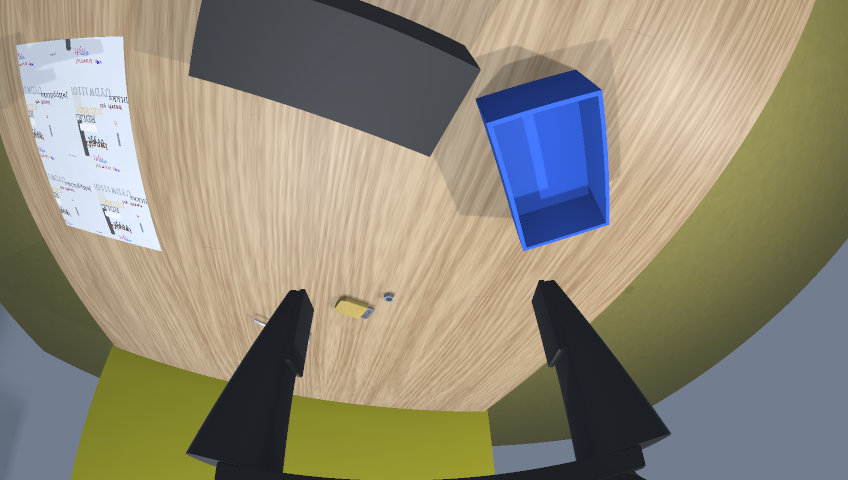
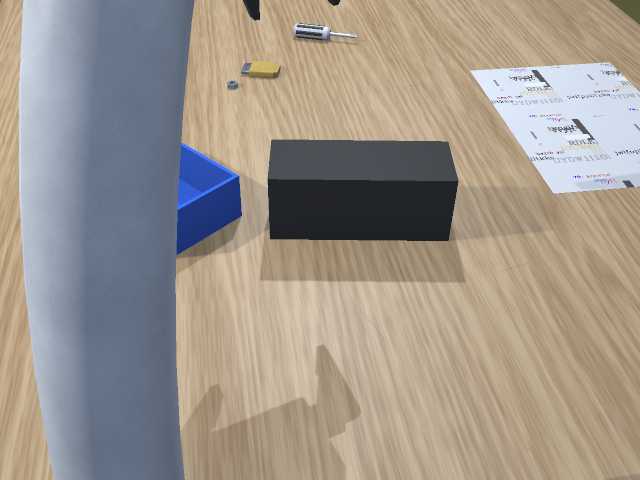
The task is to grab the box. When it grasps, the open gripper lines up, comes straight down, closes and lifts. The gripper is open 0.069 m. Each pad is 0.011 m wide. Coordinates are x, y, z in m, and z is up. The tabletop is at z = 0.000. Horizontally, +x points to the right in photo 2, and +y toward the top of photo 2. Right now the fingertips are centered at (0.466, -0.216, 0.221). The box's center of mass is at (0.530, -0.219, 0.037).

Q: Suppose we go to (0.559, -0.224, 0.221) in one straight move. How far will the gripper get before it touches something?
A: All the way
